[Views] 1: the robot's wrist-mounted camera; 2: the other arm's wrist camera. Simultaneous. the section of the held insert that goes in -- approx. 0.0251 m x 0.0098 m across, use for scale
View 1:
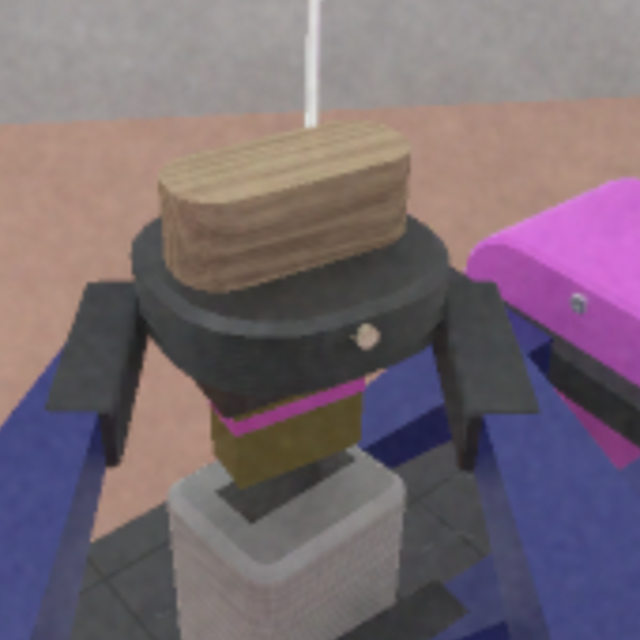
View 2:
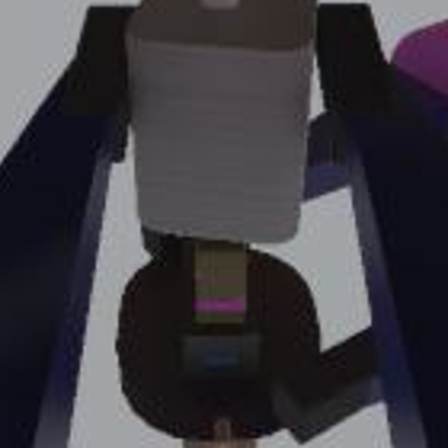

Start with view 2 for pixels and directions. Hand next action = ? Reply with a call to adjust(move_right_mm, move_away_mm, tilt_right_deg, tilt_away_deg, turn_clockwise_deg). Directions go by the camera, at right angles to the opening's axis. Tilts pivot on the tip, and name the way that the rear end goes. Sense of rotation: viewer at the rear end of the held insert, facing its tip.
adjust(0.0, -0.1, 0, 0, -11)
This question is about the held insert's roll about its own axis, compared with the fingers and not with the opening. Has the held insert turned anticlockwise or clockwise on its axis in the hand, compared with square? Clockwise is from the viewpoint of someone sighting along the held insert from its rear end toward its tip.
Anticlockwise
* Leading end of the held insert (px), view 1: (287, 451)
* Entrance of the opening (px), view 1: (287, 475)
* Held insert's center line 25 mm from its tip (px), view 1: (287, 337)
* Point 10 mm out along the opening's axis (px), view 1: (287, 433)
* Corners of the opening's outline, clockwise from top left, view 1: (214, 492), (319, 431), (358, 459), (251, 524)
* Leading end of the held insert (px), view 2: (219, 210)
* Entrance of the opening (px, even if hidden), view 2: (219, 187)
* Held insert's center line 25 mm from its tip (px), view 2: (218, 298)
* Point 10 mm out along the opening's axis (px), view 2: (218, 225)
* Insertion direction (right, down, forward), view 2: [-0.01, -0.87, -0.50]
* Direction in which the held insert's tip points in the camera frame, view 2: [-0.01, -0.87, -0.50]
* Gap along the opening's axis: 5.9 mm
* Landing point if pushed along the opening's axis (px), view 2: (219, 187)
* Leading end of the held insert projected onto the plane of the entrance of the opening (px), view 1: (287, 475)
